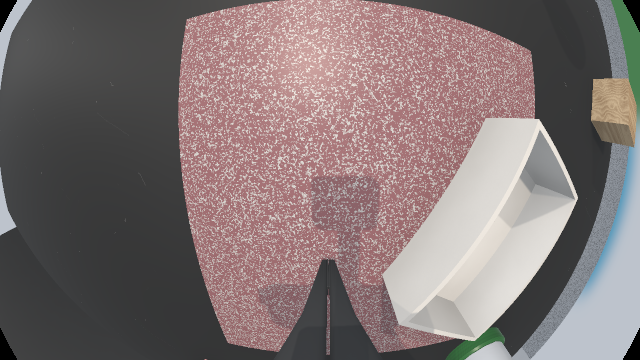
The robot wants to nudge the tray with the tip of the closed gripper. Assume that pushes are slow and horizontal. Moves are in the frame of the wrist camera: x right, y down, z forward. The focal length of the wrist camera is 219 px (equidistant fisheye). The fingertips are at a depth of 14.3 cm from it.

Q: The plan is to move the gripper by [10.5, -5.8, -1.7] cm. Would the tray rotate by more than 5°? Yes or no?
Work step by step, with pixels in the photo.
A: The push goes from [328, 262] to [477, 177].
In the photo, it goes mostly right.
The center of mass is at [488, 236]. Projected to the push's height, it's at [478, 229].
The push's line passes above the center of mass.
Pushing right, above the center of mass, turns it clockwise.
Answer: Yes
